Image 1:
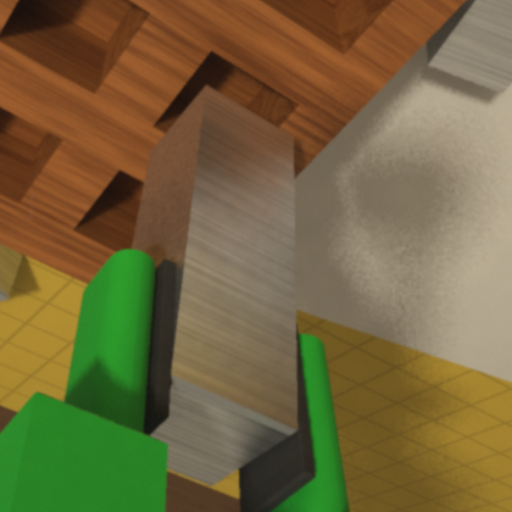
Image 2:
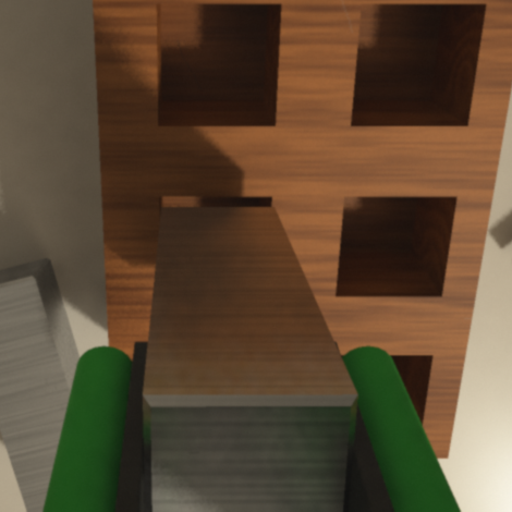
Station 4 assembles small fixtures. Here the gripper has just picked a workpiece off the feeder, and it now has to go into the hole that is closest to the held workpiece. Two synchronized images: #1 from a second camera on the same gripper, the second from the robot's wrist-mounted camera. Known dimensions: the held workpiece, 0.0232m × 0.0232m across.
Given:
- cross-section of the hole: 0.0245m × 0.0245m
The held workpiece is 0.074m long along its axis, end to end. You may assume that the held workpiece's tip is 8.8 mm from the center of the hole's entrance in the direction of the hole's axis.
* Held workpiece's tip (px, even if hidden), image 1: [220, 142]
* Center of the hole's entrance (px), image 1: [225, 115]
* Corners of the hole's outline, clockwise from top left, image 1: [211, 50], [299, 104], [237, 173], [152, 126]
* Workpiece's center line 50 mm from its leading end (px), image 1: [204, 318]
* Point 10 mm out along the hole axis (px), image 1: [224, 140]
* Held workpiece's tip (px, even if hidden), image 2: [217, 258]
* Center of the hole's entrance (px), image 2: [214, 248]
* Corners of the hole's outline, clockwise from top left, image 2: [159, 196], [272, 196], [267, 296], [160, 296]
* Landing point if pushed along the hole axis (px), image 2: [215, 241]
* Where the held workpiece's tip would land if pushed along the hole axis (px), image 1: [221, 120]
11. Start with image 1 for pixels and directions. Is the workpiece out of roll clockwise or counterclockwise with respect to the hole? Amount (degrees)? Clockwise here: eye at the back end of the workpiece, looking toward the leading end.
0°
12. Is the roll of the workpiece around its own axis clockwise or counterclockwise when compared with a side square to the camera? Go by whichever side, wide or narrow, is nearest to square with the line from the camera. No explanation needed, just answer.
Clockwise
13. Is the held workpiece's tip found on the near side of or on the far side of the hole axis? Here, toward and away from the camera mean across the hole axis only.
Far side
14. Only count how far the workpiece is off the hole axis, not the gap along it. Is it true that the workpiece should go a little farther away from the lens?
No
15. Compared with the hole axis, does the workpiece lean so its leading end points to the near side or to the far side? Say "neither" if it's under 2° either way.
Near side
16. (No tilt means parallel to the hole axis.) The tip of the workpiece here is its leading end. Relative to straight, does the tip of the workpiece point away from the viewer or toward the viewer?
toward
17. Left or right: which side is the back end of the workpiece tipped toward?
Left
